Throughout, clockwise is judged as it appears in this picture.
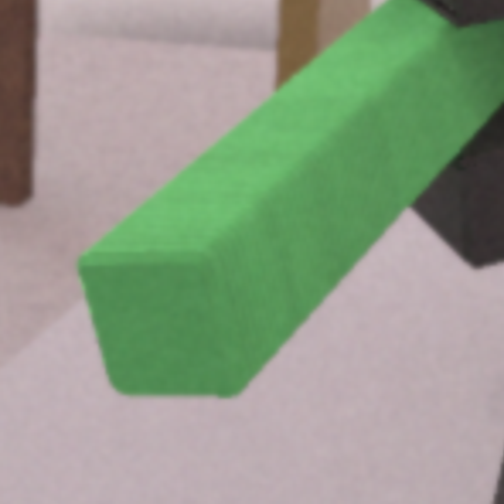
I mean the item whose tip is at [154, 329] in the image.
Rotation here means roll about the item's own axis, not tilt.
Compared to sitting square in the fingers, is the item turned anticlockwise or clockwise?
Anticlockwise
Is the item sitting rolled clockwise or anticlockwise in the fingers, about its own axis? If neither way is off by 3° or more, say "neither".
Anticlockwise
